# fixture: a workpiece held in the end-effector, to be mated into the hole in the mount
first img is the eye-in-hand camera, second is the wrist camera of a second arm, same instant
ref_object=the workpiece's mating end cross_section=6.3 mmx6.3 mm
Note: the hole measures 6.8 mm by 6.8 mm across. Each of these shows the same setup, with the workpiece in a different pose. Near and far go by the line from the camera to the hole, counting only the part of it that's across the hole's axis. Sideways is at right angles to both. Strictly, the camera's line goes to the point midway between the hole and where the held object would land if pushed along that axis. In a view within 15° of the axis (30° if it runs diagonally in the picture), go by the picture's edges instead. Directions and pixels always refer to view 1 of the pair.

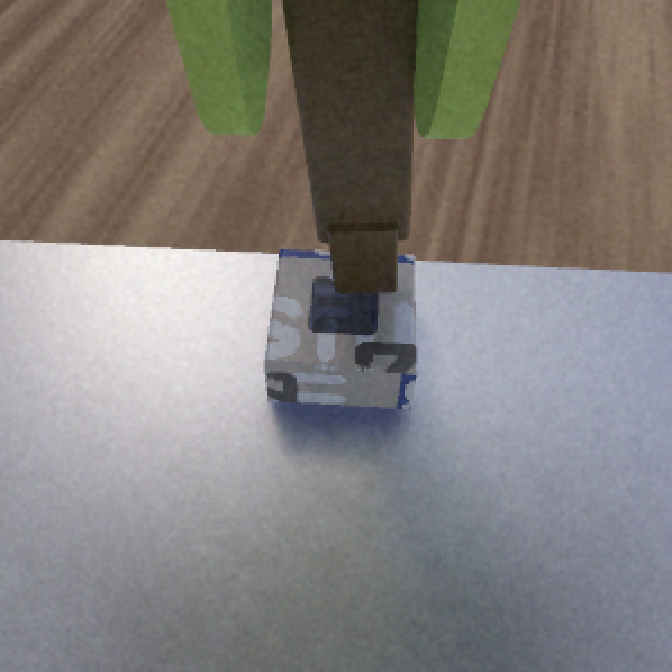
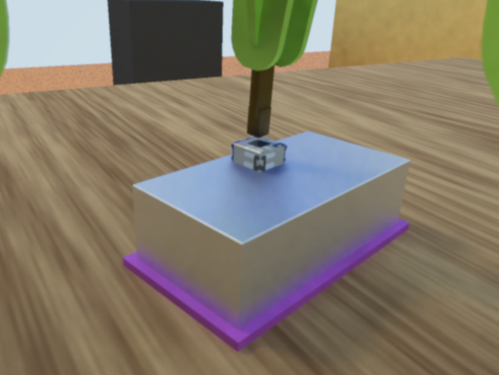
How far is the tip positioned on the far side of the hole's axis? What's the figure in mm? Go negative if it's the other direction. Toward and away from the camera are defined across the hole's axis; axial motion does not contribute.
3
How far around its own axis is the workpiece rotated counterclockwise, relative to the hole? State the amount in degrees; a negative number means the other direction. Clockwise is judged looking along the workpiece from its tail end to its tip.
2
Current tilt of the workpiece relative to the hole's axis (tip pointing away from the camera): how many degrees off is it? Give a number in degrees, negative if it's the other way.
5
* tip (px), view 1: (365, 268)

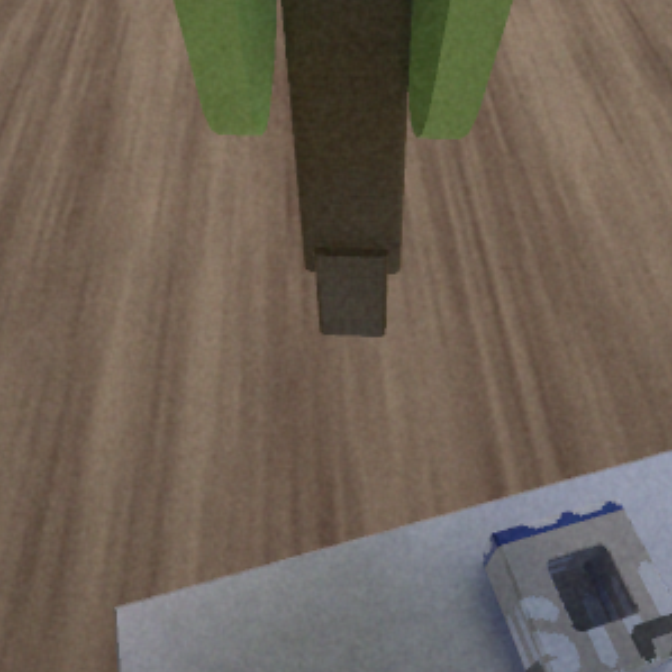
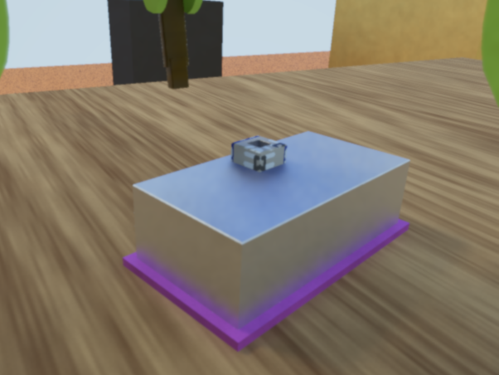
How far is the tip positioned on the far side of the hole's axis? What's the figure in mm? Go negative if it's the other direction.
7
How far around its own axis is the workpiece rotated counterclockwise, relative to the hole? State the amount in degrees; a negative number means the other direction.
-20
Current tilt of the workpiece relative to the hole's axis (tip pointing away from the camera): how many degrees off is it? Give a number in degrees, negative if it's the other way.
-5
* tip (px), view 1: (354, 312)

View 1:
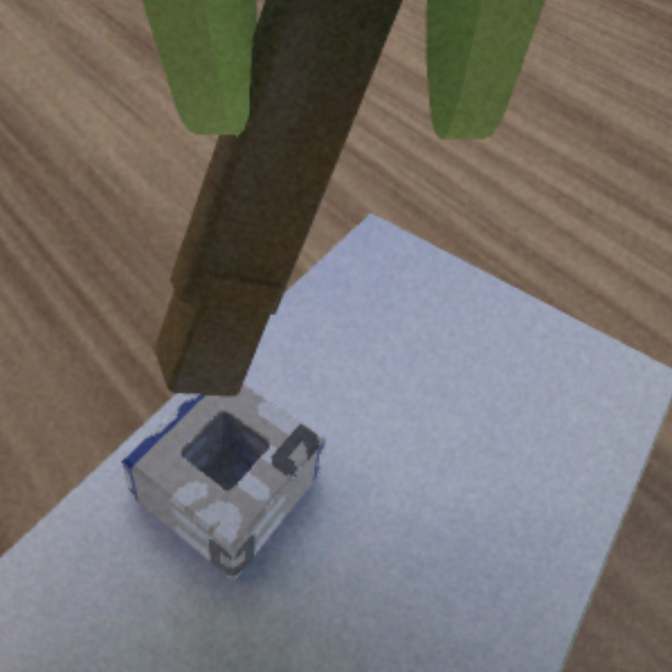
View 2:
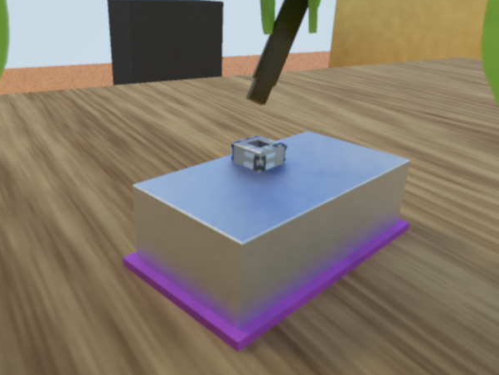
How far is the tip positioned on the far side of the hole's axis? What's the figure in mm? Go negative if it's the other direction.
-2
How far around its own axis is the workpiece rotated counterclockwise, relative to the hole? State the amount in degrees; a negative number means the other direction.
-35
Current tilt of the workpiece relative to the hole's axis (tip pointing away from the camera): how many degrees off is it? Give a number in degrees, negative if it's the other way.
-20
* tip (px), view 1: (195, 373)
